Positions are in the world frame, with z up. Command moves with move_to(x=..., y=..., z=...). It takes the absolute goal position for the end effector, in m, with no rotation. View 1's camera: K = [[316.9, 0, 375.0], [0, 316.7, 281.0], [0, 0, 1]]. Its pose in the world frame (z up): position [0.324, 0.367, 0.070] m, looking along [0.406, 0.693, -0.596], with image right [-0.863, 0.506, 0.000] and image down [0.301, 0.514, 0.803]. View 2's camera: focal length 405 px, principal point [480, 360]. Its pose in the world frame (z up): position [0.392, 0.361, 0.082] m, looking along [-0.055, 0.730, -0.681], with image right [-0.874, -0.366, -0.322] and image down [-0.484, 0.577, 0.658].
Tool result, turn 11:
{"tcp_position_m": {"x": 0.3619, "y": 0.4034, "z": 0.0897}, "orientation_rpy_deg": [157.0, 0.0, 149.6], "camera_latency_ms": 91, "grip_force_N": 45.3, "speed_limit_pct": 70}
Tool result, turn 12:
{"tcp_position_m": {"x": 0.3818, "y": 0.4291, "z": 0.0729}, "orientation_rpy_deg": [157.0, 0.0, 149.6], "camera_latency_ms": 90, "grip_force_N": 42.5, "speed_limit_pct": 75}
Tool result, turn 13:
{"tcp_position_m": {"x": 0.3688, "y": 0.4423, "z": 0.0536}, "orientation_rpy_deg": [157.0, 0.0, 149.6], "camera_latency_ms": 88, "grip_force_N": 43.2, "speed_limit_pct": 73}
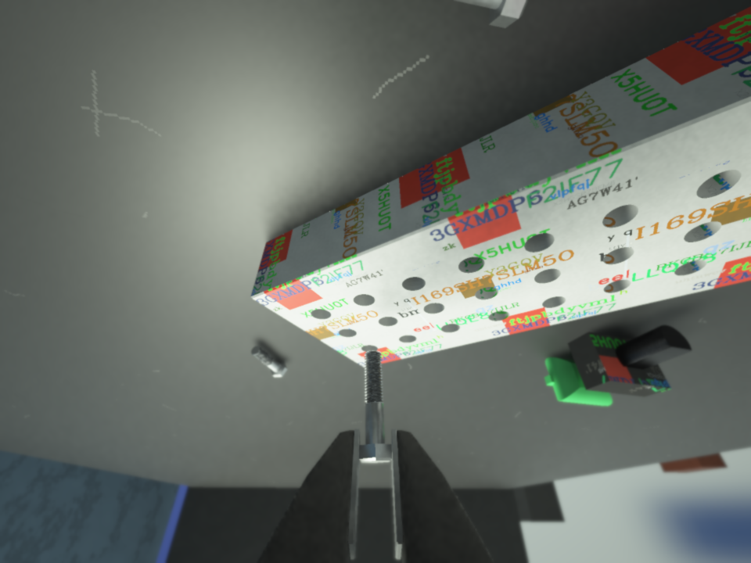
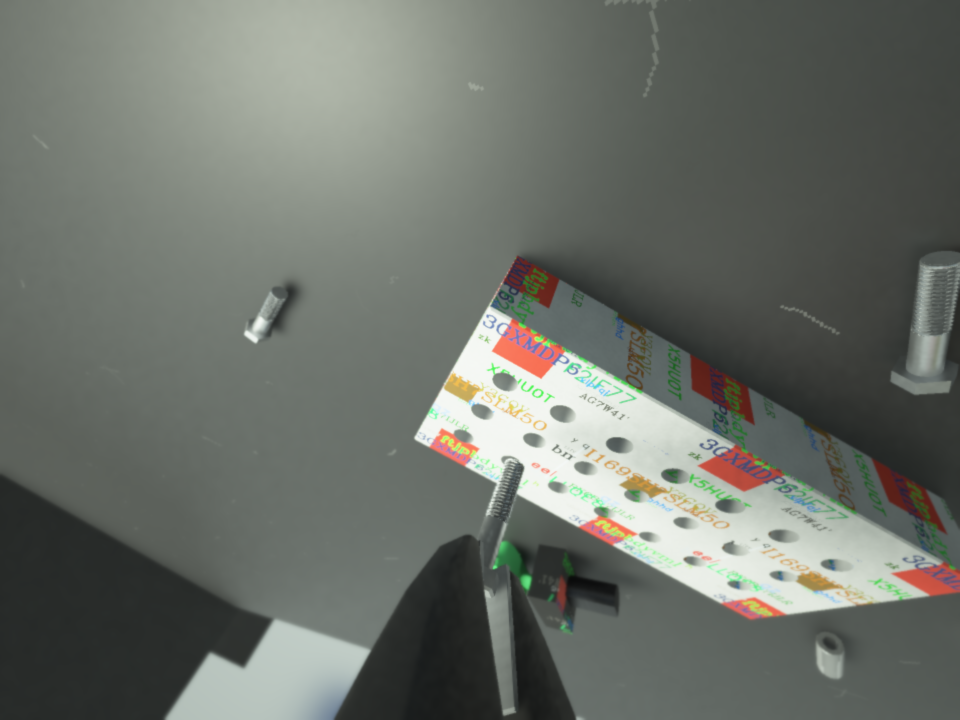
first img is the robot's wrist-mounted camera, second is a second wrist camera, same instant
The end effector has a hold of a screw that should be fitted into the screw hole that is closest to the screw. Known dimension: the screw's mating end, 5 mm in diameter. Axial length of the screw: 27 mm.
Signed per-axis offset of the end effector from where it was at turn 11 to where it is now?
{"x": 0.0069, "y": 0.0389, "z": -0.0361}

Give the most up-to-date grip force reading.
43.2 N

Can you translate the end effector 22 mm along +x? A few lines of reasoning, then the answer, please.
Now at {"x": 0.3688, "y": 0.4423, "z": 0.0536}
Move by {"x": 0.0220, "y": 0.0000, "z": 0.0000}
x: 0.3688 + 0.0220 = 0.3908
y: 0.4423 + 0.0000 = 0.4423
z: 0.0536 + 0.0000 = 0.0536
Answer: move_to(x=0.3908, y=0.4423, z=0.0536)

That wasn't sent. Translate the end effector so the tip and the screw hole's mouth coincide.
move_to(x=0.3651, y=0.4451, z=0.0429)
